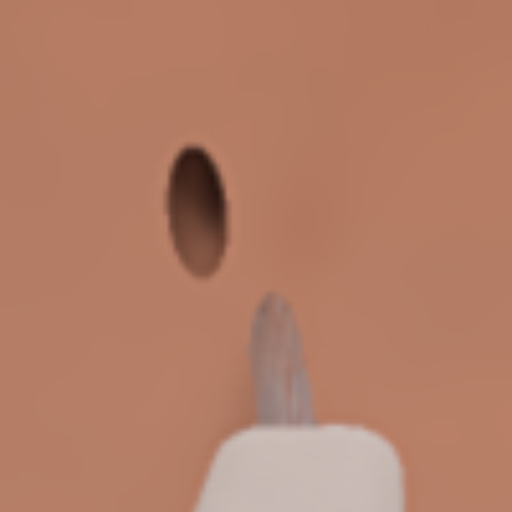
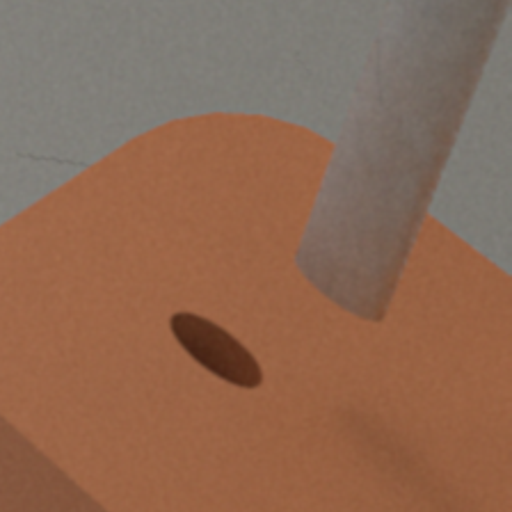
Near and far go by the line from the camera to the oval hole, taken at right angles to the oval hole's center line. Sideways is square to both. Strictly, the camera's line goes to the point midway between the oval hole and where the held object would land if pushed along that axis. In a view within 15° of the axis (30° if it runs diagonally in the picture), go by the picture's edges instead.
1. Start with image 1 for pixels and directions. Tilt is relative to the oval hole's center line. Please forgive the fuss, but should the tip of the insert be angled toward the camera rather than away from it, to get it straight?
Yes

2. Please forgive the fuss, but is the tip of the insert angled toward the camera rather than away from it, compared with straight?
No

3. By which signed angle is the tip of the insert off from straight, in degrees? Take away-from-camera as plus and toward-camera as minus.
+3°

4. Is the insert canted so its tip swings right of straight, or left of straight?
Left

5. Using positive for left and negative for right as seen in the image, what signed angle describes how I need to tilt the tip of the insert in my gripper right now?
-9°

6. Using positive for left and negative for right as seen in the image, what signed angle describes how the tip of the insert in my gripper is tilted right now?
9°

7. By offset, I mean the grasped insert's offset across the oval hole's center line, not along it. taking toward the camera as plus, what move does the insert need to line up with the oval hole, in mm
+3.8 mm

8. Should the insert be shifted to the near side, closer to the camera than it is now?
Yes

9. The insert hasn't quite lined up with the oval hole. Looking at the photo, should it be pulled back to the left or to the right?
It should be pulled back to the left.
